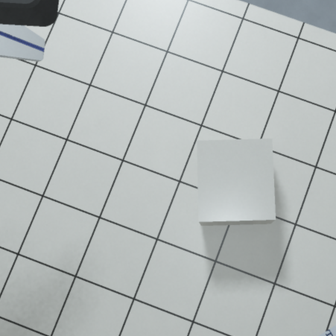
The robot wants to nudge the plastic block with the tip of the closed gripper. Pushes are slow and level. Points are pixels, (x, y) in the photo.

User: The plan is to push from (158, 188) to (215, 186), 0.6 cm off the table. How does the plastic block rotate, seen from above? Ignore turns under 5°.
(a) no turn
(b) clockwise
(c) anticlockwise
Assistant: a

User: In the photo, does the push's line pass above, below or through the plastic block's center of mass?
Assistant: Through it

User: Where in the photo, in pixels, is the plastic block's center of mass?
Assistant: (235, 183)

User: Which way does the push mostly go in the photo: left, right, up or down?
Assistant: right
